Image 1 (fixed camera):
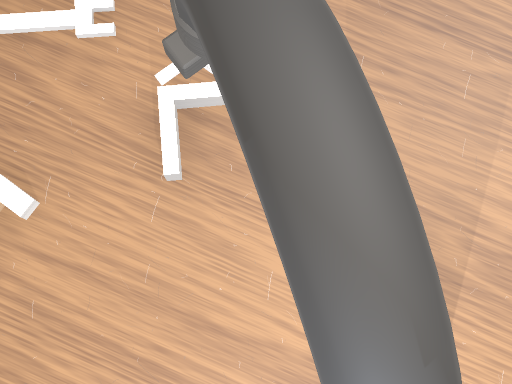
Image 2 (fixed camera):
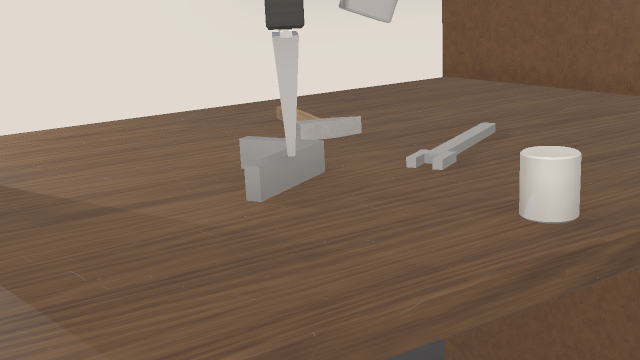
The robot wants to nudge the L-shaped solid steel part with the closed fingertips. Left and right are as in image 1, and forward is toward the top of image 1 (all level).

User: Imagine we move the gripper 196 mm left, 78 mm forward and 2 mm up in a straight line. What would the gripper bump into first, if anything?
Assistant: Nothing
